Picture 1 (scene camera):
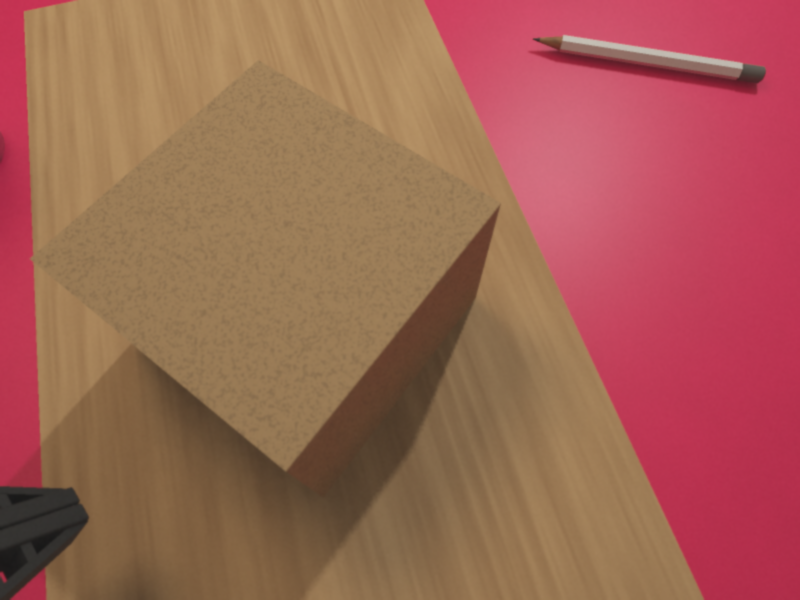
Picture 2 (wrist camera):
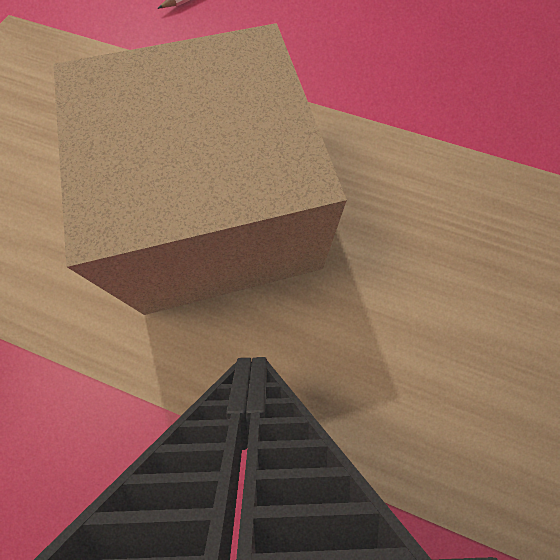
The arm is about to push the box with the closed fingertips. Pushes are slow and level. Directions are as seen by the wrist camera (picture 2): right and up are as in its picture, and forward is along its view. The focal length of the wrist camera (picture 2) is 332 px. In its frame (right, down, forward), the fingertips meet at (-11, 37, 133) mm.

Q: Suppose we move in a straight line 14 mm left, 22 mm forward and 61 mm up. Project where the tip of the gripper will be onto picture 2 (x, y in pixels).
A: (226, 229)

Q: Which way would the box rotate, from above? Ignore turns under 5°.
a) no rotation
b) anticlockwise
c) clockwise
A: a
